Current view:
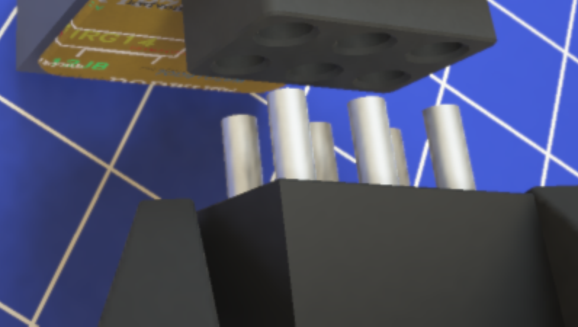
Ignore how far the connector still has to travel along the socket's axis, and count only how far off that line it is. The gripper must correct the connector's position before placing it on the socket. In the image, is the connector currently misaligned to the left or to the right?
To the left
